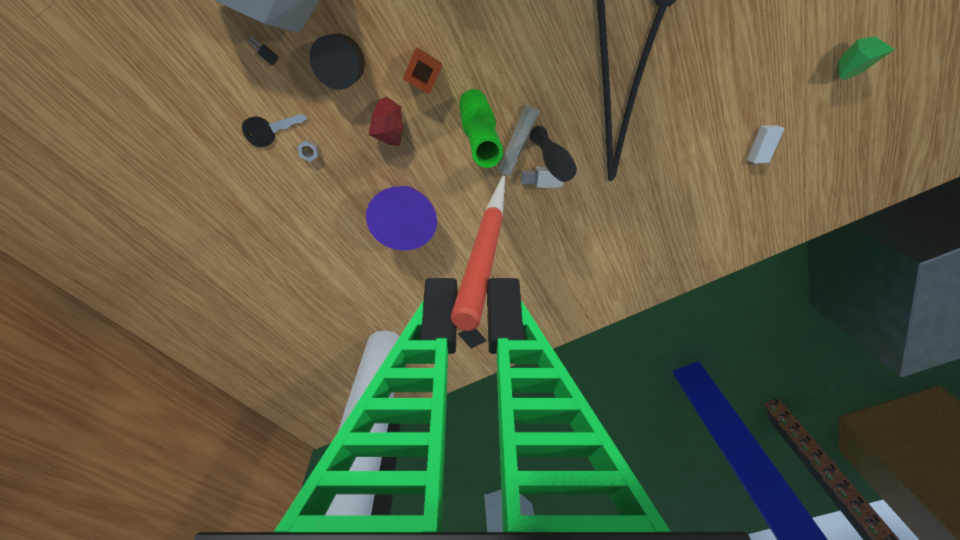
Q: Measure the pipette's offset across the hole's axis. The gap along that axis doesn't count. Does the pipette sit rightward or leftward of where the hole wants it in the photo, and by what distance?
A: Rightward, 4.4 mm

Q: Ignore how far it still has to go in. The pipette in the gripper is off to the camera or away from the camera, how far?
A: Away from the camera, 8.2 mm.

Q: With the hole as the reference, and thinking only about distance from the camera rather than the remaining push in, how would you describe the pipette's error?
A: Further from the camera than the target

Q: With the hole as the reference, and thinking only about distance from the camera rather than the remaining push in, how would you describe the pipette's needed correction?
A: Closer to the camera

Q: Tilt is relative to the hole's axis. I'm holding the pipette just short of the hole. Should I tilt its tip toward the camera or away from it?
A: Toward the camera.

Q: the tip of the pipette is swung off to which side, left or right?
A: right
